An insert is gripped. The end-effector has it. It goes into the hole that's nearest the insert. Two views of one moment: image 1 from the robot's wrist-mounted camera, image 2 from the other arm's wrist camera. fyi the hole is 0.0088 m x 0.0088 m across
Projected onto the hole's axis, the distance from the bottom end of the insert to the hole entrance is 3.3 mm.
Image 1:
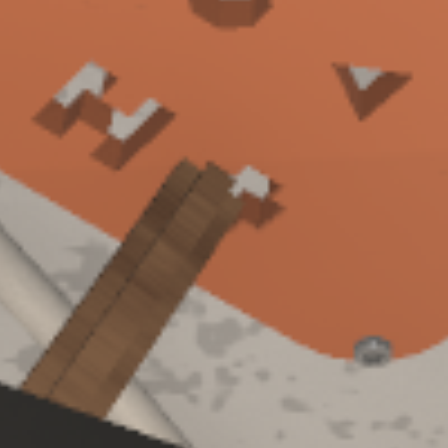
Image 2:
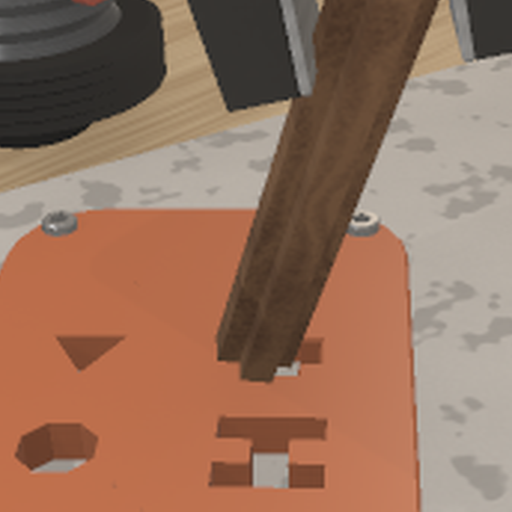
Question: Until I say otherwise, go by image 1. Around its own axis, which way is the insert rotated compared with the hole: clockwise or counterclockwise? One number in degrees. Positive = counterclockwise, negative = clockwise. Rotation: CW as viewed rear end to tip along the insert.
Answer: 9
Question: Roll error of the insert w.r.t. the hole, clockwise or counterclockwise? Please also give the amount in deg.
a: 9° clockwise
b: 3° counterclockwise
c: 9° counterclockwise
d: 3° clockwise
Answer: c
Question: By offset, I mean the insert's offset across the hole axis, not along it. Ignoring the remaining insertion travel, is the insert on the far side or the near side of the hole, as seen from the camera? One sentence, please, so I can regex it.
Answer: It is on the near side.
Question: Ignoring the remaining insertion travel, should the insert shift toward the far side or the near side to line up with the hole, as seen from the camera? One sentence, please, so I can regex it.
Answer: It should shift toward the far side.
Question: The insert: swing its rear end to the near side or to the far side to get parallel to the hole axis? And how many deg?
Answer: 6° to the near side
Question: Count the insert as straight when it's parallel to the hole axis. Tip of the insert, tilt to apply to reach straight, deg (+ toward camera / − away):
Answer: -6°
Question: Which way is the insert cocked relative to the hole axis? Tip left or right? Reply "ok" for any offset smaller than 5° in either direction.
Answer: right
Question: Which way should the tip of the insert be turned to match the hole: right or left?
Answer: Left
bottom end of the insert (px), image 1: [208, 187]
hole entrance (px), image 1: [238, 200]
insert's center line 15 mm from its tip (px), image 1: [137, 292]
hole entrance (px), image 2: [279, 349]
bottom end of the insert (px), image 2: [253, 352]
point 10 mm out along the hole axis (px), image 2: [277, 269]
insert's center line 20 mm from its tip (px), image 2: [303, 214]
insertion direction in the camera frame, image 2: [0.05, 0.81, 0.58]
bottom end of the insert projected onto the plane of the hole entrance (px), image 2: [254, 378]
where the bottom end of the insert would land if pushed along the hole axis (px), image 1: [211, 164]
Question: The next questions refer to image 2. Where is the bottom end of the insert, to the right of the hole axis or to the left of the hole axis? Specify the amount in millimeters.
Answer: 3 mm left
